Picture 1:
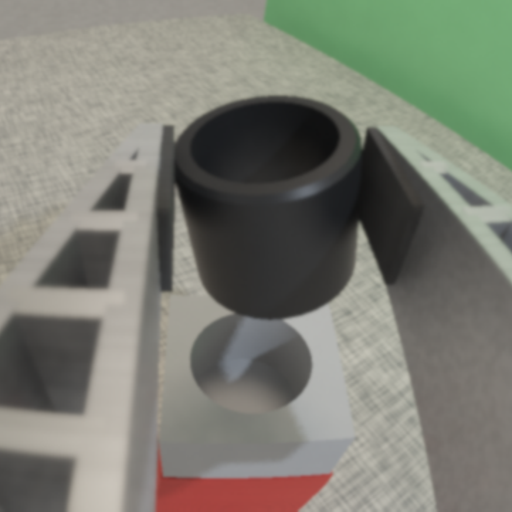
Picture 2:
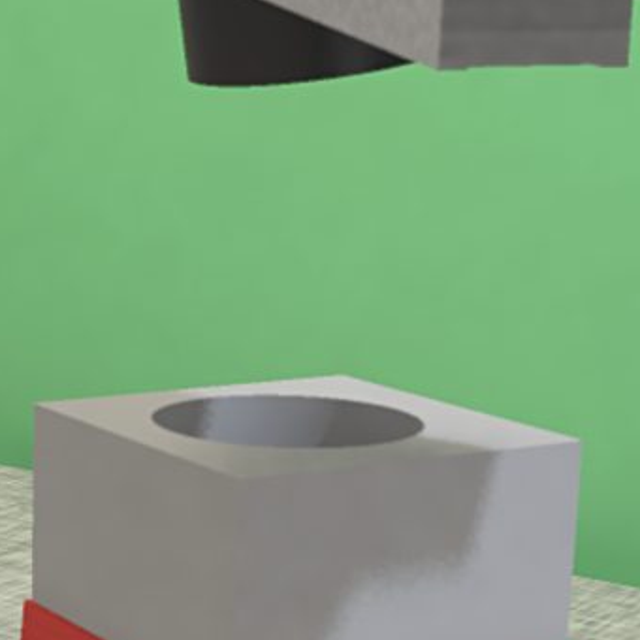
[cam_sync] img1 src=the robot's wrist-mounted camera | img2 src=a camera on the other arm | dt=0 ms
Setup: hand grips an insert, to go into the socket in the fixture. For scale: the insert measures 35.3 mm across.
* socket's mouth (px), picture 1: (251, 359)
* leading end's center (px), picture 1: (276, 255)
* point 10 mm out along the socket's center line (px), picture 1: (255, 340)
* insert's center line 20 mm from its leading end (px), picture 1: (269, 183)
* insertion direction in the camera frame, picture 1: [0.00, 0.82, 0.57]
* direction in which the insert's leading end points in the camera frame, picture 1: [0.18, 0.81, 0.56]
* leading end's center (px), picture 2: (324, 58)
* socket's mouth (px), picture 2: (286, 419)
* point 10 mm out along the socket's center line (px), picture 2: (289, 346)
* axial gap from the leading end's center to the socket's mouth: 48 mm
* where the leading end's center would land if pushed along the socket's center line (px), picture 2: (308, 425)
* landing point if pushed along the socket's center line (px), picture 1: (254, 371)
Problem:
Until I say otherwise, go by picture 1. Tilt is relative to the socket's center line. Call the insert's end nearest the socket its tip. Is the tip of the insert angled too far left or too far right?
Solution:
Too far right
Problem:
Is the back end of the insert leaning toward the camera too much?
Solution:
Yes
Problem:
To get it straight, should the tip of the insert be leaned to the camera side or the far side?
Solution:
Lean it 2.9° to the camera side.
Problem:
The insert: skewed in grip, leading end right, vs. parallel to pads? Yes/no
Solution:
yes
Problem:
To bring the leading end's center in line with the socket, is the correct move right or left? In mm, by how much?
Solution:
1 mm left
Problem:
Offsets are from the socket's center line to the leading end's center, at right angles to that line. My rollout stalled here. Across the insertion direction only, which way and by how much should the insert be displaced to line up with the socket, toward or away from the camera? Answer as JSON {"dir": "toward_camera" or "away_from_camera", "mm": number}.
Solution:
{"dir": "away_from_camera", "mm": 4}
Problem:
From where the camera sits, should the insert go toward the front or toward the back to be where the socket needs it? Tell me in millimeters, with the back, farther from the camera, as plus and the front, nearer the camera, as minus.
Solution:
+4 mm
